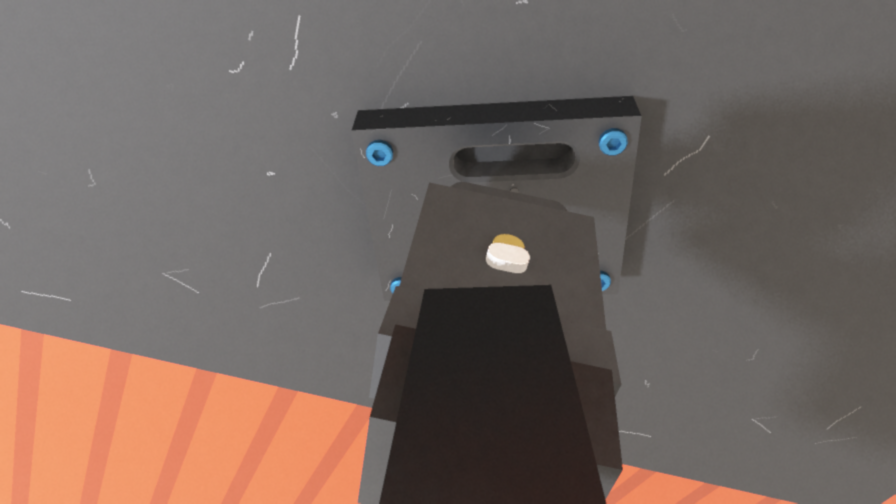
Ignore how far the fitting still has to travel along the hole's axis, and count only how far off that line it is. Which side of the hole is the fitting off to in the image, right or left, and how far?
Left, 2.2 mm
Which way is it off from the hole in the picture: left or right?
Left
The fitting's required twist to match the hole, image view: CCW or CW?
CCW
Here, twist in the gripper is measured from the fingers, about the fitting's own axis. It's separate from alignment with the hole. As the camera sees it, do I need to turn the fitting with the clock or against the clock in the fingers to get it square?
against
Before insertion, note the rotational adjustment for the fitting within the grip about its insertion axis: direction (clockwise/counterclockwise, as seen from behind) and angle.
Counterclockwise, 13°
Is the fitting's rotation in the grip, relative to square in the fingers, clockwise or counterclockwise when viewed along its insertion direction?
Clockwise
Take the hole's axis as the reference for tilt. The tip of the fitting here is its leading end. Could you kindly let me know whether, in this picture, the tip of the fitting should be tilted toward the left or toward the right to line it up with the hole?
The tip should be tilted toward the left.
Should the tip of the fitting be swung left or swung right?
It should be swung left.
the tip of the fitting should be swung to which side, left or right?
left
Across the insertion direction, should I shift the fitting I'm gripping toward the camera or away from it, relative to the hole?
I should shift it toward the camera.
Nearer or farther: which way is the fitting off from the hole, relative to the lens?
Farther
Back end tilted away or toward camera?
toward
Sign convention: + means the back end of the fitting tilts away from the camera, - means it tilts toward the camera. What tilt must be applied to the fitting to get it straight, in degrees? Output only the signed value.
+3
